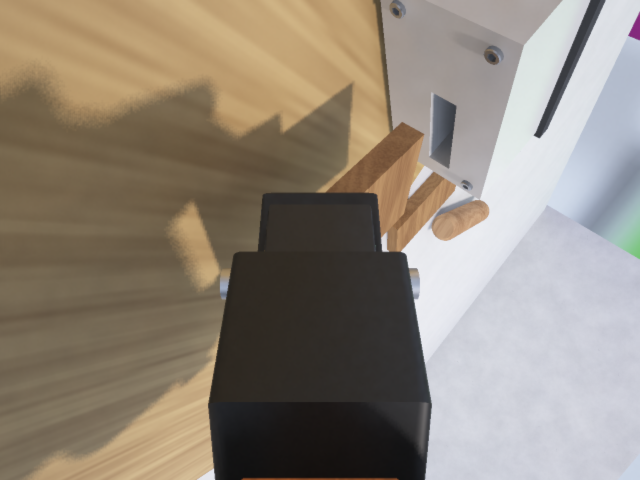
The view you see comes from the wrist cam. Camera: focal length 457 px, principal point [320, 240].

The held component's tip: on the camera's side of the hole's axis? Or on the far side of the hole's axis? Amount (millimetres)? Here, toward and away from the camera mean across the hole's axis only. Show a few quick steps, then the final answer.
Leading end at [403, 171], hole at [441, 134]
Gap along the axis ≈ 19.7 mm
Pushed straight in, it lands at [446, 121]
Its miss has a component of 13.5 px towards the camera
Scale that way ≈ 1.69 px/mm
Offset = 13.5 / 1.69 = 8.0 mm
Answer: camera's side, 8.0 mm

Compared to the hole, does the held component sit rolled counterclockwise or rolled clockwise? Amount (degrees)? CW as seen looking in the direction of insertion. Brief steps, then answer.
Across its leading end, its midline runs from [393, 166] to [413, 177]
Matched to the hole, that would run from [393, 166] to [413, 177]
So it's rolled about 0°
Answer: 0 deg

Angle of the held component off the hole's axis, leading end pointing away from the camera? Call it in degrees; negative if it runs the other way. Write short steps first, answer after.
If it were straight, the held component would be seen about 69° from end-on
It's seen about 52° from end-on
Its back end leans 69 - 52 = 17° towards the camera, so its leading end points away from the camera
Answer: 17

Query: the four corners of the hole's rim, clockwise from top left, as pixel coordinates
[431, 91], [456, 105], [449, 169], [429, 156]

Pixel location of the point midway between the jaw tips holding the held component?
[319, 251]

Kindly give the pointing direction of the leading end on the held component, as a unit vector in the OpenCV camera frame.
[0.65, -0.64, 0.41]

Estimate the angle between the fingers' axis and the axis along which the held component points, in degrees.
41 deg

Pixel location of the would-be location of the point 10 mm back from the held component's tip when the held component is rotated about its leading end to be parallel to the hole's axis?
[380, 198]

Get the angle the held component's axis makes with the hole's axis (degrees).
17 deg

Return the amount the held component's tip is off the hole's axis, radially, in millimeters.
8.1 mm
